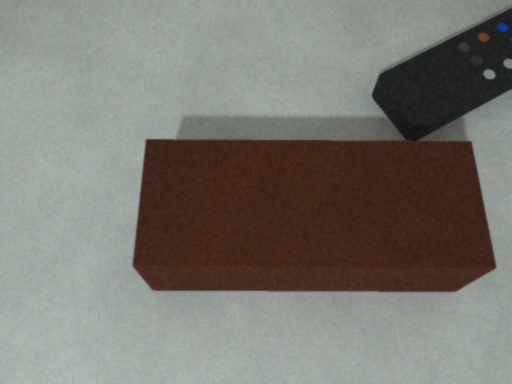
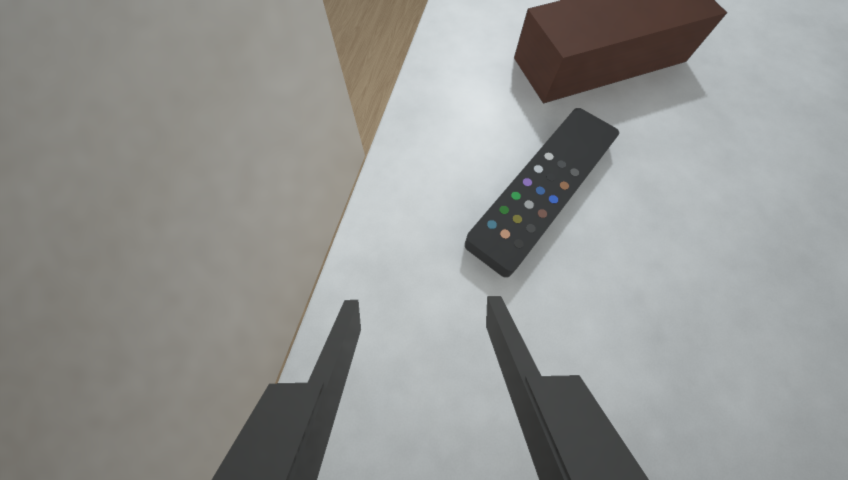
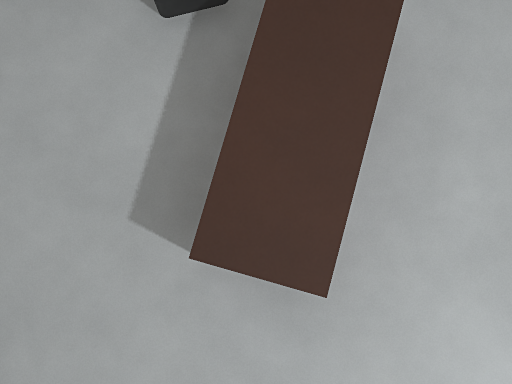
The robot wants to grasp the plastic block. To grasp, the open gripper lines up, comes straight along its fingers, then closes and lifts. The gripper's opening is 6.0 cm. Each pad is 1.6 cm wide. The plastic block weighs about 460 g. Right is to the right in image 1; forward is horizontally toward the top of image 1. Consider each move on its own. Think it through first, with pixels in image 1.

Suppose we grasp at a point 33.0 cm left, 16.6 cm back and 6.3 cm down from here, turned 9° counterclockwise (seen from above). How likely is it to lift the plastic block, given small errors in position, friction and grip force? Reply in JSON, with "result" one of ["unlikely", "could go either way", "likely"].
Open fingertips: (121, 168) and (229, 186)
Their height above the table: 2.0 cm
Way in: a finger hits the plastic block at (245, 140).
Answer: {"result": "unlikely"}

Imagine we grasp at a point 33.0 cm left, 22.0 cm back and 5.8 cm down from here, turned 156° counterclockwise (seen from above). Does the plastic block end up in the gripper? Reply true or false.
Open fingertips: (124, 232) and (207, 314)
Their height above the table: 2.6 cm
Way in: clear.
The fingers overlap it by 2.4 cm from their tips.
They meet a corner or a slope.
That's too steep for friction to hold.
Answer: false
